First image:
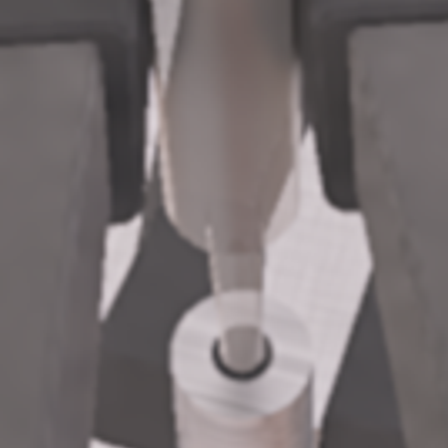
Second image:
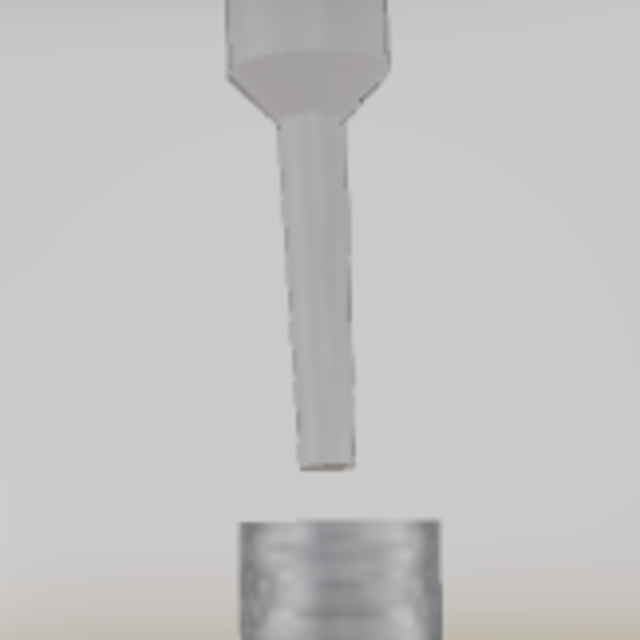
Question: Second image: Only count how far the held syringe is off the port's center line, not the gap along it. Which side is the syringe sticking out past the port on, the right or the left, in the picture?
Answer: left
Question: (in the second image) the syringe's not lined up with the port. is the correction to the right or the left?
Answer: to the right
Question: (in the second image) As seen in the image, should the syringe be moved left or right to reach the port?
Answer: Right
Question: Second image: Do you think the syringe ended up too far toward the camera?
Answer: No
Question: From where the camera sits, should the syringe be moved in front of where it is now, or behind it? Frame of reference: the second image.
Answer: in front
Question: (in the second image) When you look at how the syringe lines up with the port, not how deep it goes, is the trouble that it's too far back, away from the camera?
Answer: Yes
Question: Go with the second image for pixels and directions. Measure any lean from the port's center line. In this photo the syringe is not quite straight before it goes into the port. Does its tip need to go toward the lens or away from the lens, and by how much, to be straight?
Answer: Away from the lens, 6°
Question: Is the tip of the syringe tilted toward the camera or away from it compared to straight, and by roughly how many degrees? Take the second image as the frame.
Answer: Toward the camera, 6°
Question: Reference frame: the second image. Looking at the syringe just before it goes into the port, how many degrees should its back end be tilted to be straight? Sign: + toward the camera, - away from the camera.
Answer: +6°
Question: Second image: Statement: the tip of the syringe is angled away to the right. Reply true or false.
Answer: true
